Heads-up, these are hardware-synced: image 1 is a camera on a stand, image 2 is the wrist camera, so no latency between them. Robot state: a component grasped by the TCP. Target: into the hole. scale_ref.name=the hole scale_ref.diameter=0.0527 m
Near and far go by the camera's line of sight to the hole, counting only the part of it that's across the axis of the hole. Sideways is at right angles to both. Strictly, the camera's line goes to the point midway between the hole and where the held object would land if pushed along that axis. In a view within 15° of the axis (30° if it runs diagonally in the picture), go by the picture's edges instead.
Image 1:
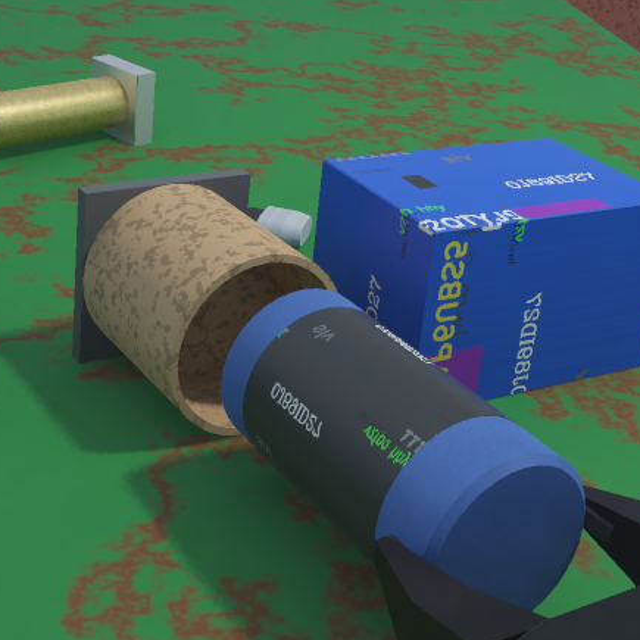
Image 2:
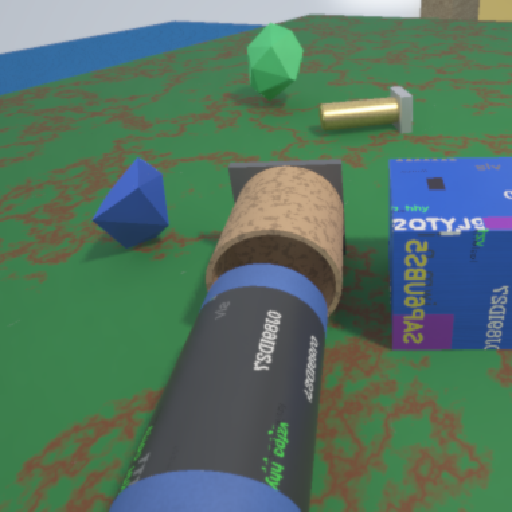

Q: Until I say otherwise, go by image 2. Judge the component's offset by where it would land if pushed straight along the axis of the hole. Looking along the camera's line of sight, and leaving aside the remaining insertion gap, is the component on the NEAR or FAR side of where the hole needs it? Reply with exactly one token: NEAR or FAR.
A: NEAR
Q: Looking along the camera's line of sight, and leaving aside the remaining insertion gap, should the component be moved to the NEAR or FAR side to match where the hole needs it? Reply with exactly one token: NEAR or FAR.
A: FAR
